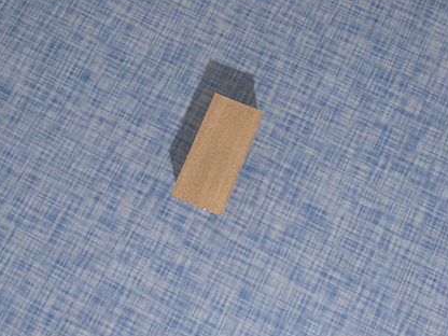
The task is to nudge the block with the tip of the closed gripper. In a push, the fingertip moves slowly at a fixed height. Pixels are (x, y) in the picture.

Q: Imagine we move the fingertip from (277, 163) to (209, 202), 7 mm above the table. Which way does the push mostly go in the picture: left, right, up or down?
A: left

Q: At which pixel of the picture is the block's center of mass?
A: (218, 156)

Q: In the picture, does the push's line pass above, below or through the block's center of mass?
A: Below it

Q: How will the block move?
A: It slides, and turns clockwise by about 20° (seen from above).
